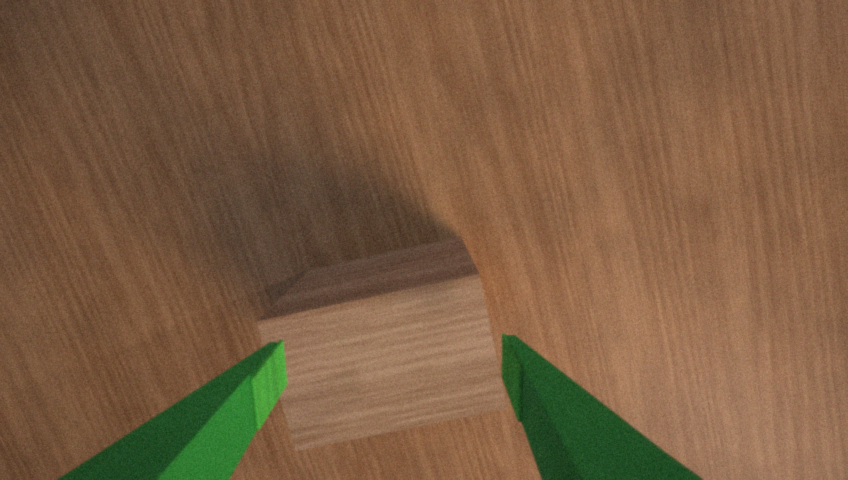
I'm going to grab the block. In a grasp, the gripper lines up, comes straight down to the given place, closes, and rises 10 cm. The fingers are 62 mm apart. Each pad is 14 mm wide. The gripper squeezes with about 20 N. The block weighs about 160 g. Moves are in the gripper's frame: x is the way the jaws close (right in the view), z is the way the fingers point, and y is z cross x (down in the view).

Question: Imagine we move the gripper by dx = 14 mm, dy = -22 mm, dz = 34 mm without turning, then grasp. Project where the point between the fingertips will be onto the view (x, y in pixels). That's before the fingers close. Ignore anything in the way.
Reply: [437, 255]

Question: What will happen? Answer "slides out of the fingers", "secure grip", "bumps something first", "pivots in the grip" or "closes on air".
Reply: slides out of the fingers
